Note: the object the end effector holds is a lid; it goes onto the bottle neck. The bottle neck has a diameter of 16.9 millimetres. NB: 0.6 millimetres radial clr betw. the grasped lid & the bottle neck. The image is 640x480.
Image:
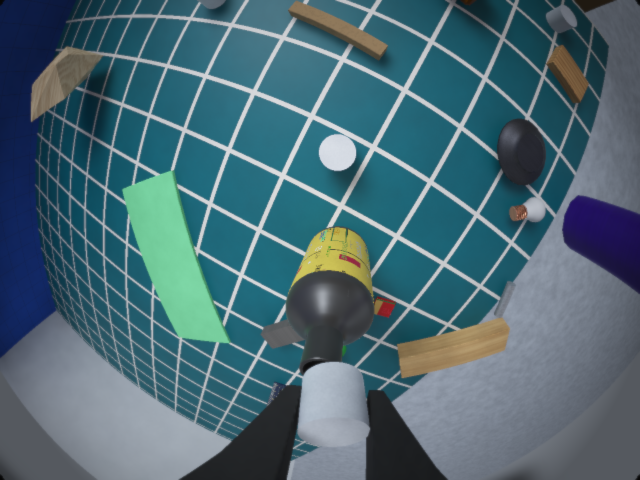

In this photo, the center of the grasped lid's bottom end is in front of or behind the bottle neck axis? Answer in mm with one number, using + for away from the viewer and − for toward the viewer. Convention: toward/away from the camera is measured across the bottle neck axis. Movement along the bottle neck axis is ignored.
-2
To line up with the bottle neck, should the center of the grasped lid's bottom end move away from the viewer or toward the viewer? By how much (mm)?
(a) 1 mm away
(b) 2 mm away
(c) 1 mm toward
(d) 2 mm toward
b
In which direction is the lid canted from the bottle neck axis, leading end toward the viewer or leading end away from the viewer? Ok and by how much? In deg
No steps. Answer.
Away, 3°
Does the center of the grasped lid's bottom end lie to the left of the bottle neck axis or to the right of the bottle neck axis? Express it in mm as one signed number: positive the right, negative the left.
6
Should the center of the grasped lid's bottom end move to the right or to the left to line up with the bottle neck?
Left
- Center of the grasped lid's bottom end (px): (332, 380)
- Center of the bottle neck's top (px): (319, 371)
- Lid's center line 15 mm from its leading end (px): (333, 413)
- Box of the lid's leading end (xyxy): [302, 361, 362, 397]
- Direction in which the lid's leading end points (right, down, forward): [0.02, -0.32, 0.95]
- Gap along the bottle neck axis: 6 mm
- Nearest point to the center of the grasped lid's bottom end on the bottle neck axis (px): (317, 382)
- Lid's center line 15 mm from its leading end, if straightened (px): (328, 413)
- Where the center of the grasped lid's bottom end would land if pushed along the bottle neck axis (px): (334, 370)
